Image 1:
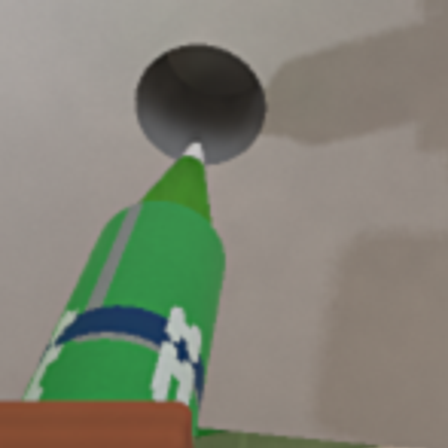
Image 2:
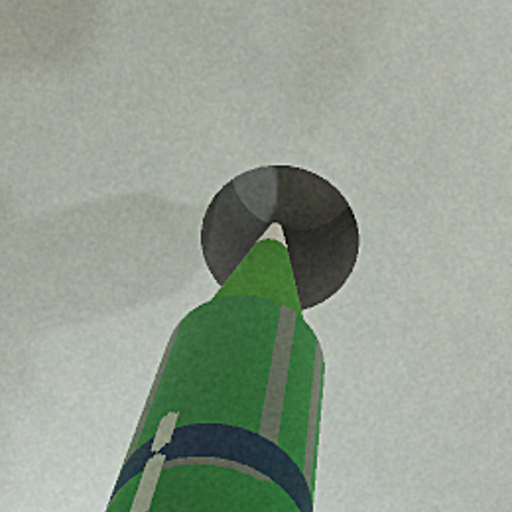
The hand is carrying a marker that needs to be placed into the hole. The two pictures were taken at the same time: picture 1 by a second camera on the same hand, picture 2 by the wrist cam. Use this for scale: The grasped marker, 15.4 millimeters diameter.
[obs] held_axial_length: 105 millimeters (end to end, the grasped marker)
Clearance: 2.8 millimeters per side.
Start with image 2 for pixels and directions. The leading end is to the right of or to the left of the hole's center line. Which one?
left
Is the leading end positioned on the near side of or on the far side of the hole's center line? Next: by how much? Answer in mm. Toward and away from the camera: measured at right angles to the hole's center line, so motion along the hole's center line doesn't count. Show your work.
Image 2: leading end at (275, 228), hole at (280, 240)
Image 1: leading end at (196, 147), hole at (200, 106)
Let g be the gap along the axis, d the offset away from image 2's camera, and s the offset to the right in image 2
s ≈ -0.9 mm
In image 2 it looks -1.3 mm out along the axis: 0.38 g + 0.93 d + 0.01 s = -1.3
In image 1 it looks 6.2 mm out along the axis: 0.4 g - 0.91 d + 0.08 s = 6.2
Solving: g = 6.5 mm, d = -4.0 mm
=> 4.0 mm to the near side
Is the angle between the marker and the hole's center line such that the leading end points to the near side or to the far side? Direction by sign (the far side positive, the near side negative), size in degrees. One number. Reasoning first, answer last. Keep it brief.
Leading end at (275, 228)
50 mm back along its center line: (222, 467)
If it were straight, that would be at (222, 448)
The difference has a component of 18.4 px to the far side
At about 10.68 px/mm, that's 18.4 / 10.68 = 1.7 mm
Its tail end leans asin(1.7 / 50) = 2° that way, so its leading end points to the near side
=> -2
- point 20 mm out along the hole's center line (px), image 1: (183, 161)
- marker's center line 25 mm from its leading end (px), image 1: (172, 223)
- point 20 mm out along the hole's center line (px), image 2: (265, 304)
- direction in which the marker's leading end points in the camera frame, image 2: [0.00, -0.31, 0.95]
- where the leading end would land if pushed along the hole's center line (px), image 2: (279, 211)
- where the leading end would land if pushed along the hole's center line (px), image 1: (201, 130)
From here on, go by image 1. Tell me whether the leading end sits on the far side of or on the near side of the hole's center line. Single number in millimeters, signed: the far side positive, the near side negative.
4.0
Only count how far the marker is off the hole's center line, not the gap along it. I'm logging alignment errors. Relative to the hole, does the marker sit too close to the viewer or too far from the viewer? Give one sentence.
It sits too far from the viewer.
